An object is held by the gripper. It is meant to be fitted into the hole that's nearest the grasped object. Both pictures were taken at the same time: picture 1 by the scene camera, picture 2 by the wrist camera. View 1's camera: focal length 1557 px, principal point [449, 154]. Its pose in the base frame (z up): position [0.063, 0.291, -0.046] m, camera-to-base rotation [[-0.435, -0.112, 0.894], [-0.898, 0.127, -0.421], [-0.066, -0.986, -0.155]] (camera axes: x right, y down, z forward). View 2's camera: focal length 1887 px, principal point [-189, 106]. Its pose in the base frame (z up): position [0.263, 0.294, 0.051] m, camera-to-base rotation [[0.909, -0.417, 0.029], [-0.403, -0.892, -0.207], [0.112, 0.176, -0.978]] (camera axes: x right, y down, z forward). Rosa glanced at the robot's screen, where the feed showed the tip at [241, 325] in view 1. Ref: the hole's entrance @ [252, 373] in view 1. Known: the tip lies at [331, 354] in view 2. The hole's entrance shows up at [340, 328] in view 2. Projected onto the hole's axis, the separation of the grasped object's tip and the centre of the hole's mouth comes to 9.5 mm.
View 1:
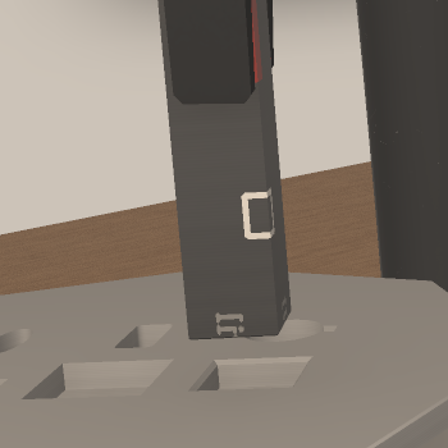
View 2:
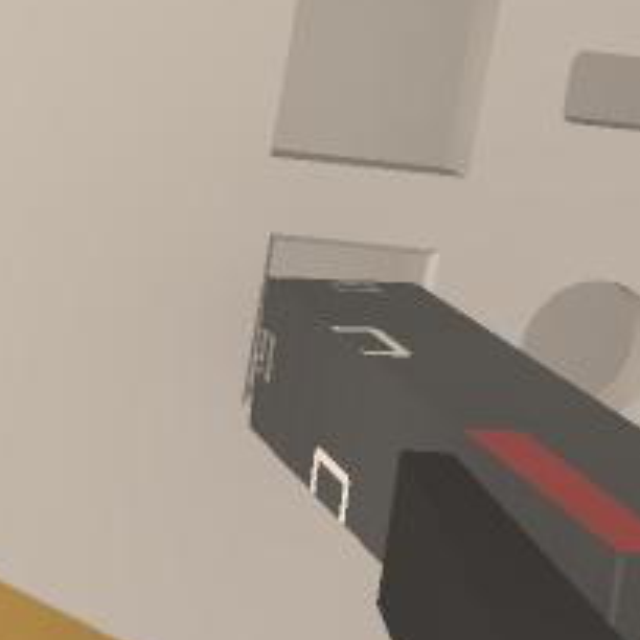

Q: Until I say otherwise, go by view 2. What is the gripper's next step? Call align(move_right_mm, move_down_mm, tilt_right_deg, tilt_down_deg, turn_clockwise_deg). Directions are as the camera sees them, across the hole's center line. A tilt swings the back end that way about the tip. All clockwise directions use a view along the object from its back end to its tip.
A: align(4.7, 0.5, 0, 0, 3)
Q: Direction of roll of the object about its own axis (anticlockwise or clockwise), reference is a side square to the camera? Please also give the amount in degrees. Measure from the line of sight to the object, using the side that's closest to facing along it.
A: 35° anticlockwise
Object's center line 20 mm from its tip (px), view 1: [231, 205]
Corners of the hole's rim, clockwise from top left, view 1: [217, 360], [307, 357], [289, 386], [193, 389]
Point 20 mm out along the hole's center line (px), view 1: [241, 256]
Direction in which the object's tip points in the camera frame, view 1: [0.06, 0.99, 0.16]
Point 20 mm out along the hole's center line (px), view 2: [429, 394]
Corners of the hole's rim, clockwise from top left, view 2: [276, 241], [432, 257], [403, 412], [249, 398]
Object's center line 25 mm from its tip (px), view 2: [449, 450]
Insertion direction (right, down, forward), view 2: [-0.11, -0.18, 0.98]
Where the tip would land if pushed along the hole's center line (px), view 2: [294, 324]
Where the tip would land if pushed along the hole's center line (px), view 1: [246, 381]
